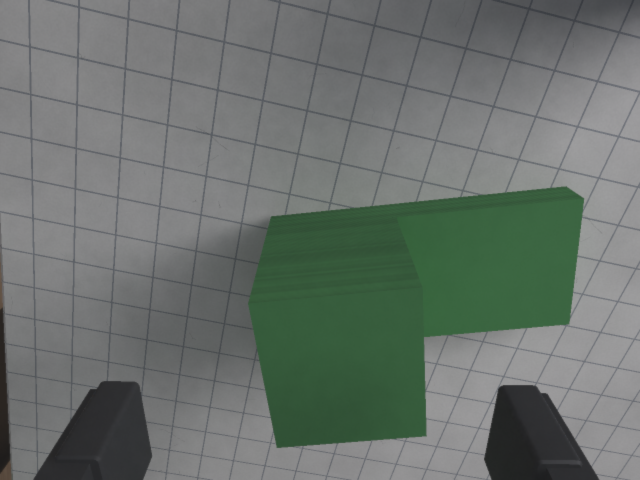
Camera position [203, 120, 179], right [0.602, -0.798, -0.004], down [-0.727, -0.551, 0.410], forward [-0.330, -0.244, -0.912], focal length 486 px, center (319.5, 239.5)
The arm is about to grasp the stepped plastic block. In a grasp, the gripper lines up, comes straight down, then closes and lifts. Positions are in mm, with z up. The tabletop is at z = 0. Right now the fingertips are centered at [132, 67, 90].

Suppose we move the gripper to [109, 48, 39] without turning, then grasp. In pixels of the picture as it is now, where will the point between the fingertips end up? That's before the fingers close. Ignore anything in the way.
[324, 379]

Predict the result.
It's held firmly, and lifts cleanly.

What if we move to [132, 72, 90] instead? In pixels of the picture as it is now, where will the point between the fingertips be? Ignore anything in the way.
[302, 413]

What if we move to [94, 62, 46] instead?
[266, 401]

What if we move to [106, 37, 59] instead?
[345, 444]

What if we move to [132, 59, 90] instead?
[345, 437]
